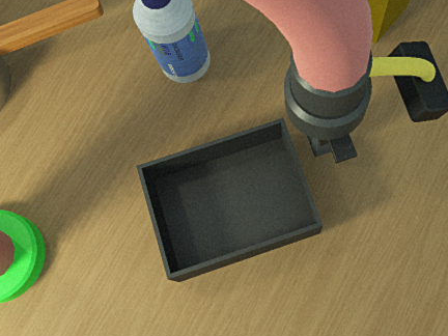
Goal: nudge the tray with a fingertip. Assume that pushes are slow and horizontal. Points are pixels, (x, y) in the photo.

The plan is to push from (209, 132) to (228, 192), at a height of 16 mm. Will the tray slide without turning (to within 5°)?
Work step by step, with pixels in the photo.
In the photo, it goes mostly down.
The center of mass is at (231, 202).
The push's line passes through the center of mass.
Pushing down, through the center of mass, slides it with almost no turn.
Answer: Yes.
